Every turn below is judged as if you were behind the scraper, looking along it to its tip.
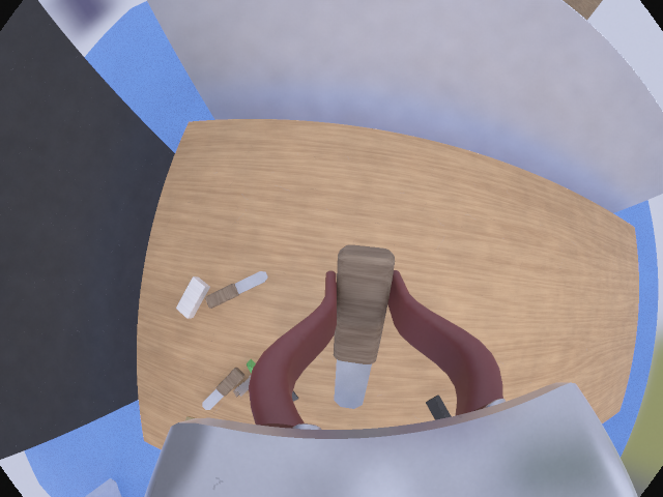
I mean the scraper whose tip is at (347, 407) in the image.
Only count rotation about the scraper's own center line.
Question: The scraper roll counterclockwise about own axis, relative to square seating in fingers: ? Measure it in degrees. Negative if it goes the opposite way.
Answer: -12
